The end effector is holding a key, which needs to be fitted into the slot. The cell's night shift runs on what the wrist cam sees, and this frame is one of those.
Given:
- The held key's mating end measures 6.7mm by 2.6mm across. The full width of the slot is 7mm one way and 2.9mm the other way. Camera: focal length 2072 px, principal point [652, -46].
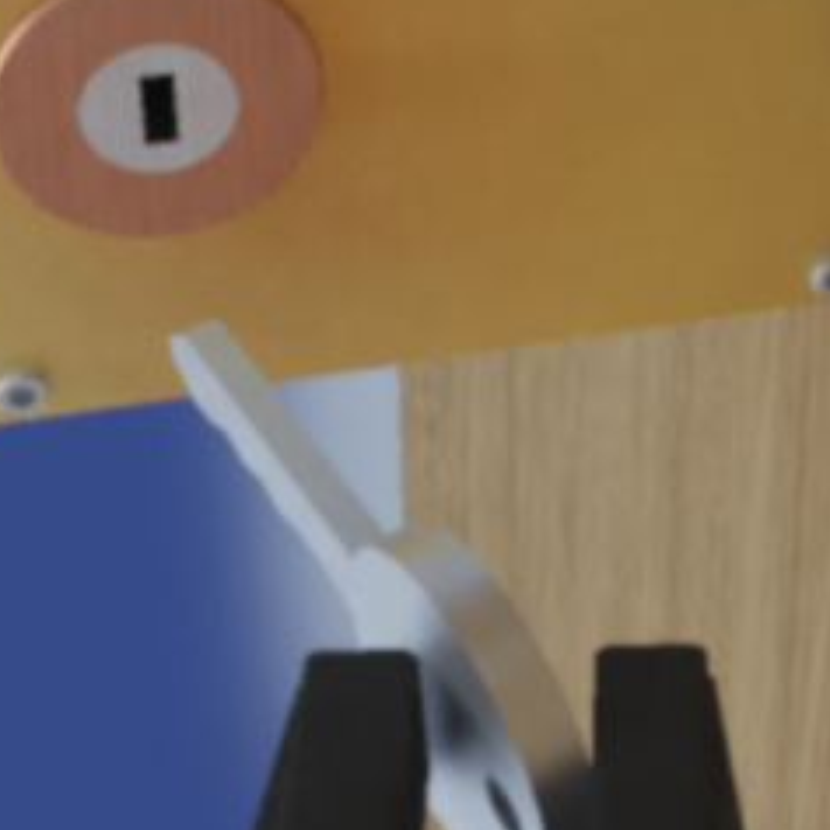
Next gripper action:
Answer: Tilt the key's tail end 20° left, pivoting on its leading end. Roll it 4° clockwise, as seen from its tail end. Shift the key 0.7 mm away from the camera. Then push it straight in.
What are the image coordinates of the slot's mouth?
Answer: [159, 109]
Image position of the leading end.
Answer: [188, 339]
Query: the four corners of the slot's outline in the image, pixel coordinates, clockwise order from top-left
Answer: [137, 76], [174, 72], [180, 141], [144, 145]
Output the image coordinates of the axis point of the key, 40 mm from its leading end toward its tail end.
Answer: [490, 737]
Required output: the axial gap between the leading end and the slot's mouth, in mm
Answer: 29.5 mm
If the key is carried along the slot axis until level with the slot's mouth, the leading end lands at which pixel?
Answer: [158, 101]
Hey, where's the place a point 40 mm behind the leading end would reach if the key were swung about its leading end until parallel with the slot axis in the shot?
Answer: [251, 824]
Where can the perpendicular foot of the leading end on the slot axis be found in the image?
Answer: [189, 347]
